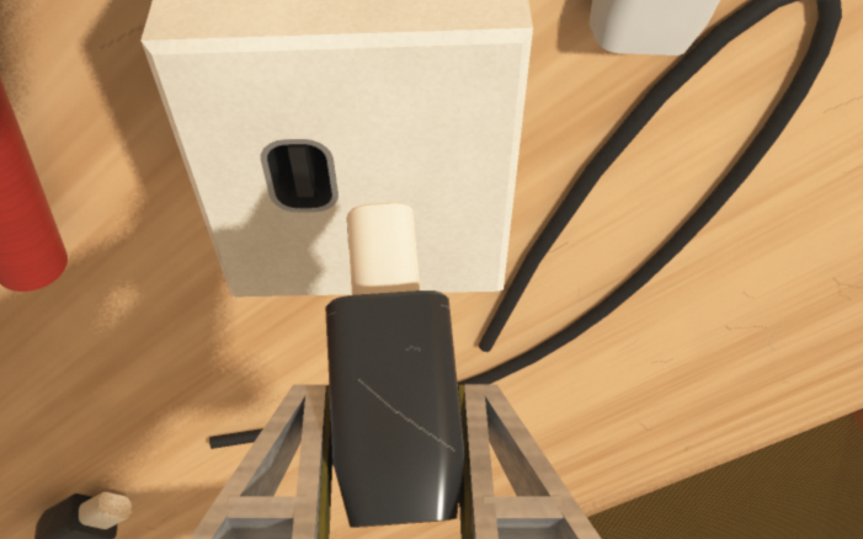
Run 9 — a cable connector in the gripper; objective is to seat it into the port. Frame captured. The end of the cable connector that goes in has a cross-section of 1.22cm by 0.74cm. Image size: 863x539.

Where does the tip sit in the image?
(380, 222)
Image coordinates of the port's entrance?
(300, 177)
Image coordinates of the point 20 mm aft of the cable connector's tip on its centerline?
(392, 394)
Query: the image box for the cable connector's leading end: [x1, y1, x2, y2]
[347, 201, 412, 241]
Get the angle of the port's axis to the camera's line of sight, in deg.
47.5
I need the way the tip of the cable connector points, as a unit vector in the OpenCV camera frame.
[-0.07, -0.95, 0.31]
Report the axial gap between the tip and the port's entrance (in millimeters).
15.7
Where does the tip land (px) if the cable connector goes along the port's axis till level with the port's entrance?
(381, 127)
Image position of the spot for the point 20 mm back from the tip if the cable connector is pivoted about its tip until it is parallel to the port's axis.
(377, 374)
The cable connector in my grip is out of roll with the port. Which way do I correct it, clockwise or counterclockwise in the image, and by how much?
Counterclockwise, by 2.3°.
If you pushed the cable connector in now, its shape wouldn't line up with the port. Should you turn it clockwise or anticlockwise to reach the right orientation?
Turn it anticlockwise.
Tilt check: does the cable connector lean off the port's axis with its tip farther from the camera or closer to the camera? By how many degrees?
18.3° closer
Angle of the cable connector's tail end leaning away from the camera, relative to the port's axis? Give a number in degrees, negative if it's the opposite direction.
18.3
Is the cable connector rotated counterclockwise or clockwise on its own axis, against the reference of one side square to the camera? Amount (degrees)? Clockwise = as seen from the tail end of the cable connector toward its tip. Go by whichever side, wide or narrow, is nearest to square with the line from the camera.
1.2° clockwise
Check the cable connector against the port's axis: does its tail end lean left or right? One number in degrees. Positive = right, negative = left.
6.1
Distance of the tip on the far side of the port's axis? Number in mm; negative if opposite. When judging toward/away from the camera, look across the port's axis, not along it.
-10.3
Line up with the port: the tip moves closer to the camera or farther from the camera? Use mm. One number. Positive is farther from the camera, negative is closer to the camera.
10.3
